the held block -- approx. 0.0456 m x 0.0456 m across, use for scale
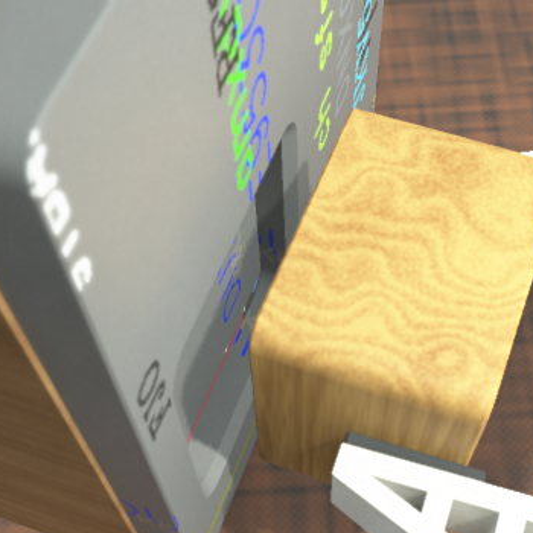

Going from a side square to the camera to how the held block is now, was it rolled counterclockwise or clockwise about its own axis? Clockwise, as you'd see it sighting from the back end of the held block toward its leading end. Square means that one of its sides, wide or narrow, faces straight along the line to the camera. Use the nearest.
clockwise

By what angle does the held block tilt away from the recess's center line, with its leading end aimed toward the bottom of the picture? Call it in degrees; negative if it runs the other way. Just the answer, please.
-1

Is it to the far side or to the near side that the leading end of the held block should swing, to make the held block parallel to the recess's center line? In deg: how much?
0°

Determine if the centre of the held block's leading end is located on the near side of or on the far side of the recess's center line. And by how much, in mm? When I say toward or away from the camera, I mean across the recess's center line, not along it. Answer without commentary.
near side, 0.3 mm
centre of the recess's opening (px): (248, 323)
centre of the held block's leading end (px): (303, 295)
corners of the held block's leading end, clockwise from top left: (354, 101), (342, 267), (260, 462), (246, 337)
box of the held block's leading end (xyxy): [246, 101, 354, 462]
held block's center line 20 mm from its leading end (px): (419, 331)
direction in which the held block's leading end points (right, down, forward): [-0.93, -0.31, 0.17]
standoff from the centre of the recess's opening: 7.9 mm
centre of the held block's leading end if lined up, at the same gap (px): (291, 337)
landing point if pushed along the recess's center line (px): (259, 282)
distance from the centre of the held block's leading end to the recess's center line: 7.2 mm
